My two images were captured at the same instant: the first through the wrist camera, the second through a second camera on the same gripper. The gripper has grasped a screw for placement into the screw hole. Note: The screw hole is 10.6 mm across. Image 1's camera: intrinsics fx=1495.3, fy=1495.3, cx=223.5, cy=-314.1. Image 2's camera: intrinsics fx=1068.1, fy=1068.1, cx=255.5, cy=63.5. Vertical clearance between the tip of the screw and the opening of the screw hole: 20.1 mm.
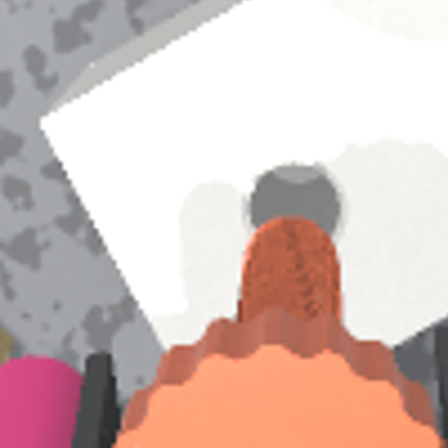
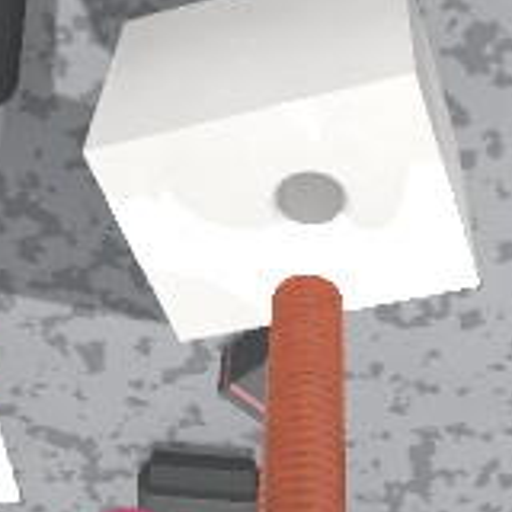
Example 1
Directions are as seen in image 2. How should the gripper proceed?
It's lined up and straight, so push it straight in.
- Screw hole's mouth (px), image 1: (294, 210)
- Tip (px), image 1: (291, 263)
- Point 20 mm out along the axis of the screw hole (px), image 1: (292, 263)
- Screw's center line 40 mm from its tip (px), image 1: (284, 428)
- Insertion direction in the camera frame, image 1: [0.06, 0.08, 0.99]
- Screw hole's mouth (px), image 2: (310, 202)
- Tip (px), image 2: (307, 298)
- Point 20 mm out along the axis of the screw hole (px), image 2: (307, 297)
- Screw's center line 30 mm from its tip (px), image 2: (301, 488)
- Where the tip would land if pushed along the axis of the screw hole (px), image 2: (310, 202)
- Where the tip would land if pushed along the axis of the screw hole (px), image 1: (294, 210)
